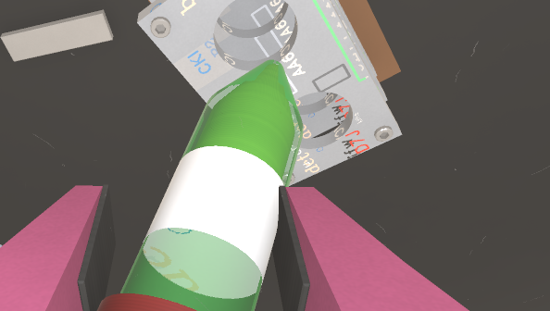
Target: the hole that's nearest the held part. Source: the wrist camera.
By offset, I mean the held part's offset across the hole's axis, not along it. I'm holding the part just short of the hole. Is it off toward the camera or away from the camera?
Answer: It's off toward the camera.
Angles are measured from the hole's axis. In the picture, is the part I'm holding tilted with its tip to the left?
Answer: No
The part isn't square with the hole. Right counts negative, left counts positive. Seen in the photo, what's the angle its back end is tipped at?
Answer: 19°
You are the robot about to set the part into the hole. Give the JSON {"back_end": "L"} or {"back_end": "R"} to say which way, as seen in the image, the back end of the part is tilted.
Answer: {"back_end": "L"}
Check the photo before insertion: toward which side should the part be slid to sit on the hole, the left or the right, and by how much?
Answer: The left, 3.4 mm
